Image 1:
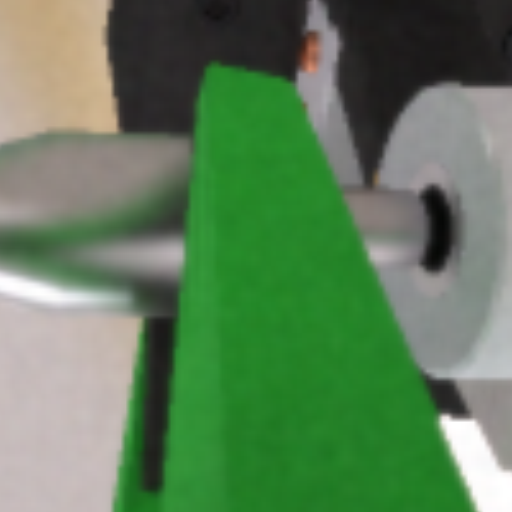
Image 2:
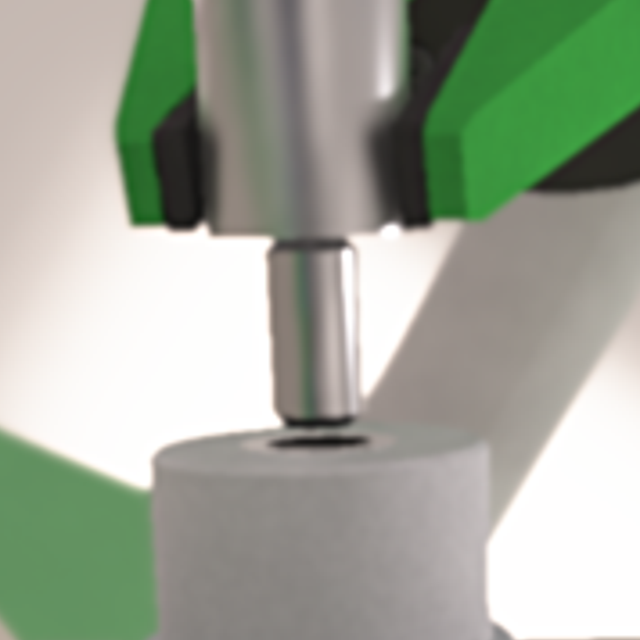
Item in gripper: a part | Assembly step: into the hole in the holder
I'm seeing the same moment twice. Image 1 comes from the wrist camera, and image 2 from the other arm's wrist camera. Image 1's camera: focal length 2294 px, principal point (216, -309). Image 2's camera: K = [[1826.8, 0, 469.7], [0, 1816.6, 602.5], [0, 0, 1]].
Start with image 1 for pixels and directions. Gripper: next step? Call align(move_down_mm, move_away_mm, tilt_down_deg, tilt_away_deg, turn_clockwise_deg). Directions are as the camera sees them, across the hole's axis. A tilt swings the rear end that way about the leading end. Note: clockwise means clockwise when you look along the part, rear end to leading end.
align(0.0, 0.0, 0, 0, 0)
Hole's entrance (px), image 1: (433, 229)
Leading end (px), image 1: (420, 229)
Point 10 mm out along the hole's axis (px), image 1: (301, 227)
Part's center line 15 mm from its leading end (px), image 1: (219, 225)
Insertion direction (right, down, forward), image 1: [0.93, 0.10, 0.36]
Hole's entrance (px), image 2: (318, 442)
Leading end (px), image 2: (318, 425)
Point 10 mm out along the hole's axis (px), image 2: (311, 271)
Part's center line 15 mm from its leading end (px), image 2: (307, 164)
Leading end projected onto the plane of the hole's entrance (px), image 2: (318, 442)
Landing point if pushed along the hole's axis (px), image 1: (433, 229)
